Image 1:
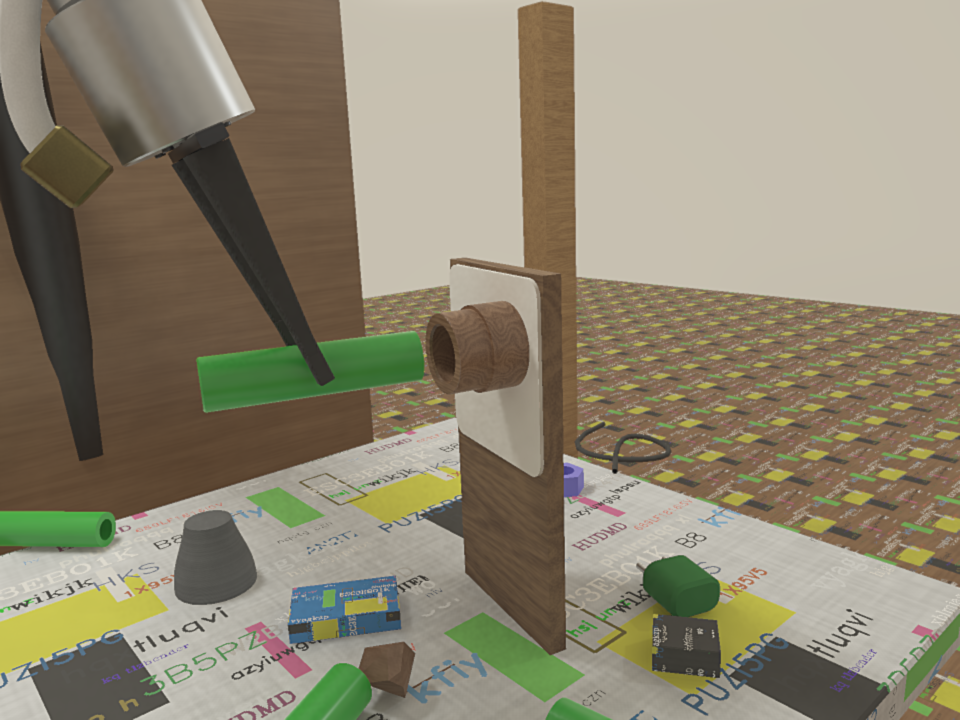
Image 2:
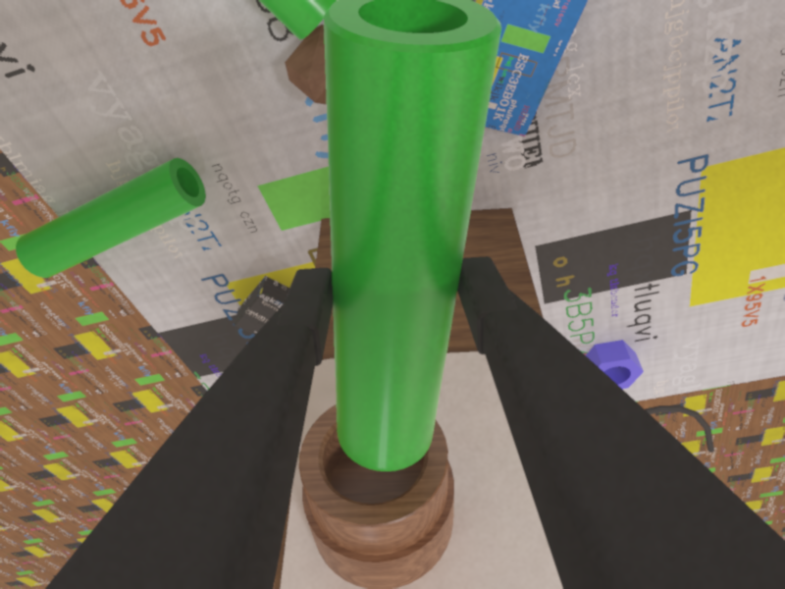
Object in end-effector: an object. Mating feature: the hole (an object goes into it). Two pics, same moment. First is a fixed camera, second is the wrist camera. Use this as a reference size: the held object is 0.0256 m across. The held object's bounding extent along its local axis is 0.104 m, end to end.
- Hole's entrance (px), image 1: (441, 354)
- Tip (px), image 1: (416, 355)
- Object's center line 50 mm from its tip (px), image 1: (317, 369)
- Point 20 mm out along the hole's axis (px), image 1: (405, 359)
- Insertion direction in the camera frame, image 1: [0.88, -0.15, 0.45]
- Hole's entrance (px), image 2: (373, 452)
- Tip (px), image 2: (385, 427)
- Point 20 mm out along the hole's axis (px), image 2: (367, 411)
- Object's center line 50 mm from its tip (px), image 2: (394, 289)
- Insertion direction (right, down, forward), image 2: [0.06, 0.72, 0.69]
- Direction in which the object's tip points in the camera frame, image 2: [-0.05, 0.73, 0.68]
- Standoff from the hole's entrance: 12.2 mm
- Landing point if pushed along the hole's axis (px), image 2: (388, 452)
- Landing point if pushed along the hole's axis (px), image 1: (438, 352)
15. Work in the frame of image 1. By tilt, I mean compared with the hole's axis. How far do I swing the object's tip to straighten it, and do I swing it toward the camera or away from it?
6°, away from the camera
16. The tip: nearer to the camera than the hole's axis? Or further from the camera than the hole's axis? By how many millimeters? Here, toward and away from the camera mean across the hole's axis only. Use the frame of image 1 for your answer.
Further, 4.0 mm
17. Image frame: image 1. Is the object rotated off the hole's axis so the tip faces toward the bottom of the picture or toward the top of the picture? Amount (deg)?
Down, 1 degree
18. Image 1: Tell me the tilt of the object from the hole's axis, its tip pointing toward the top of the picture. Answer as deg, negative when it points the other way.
-1
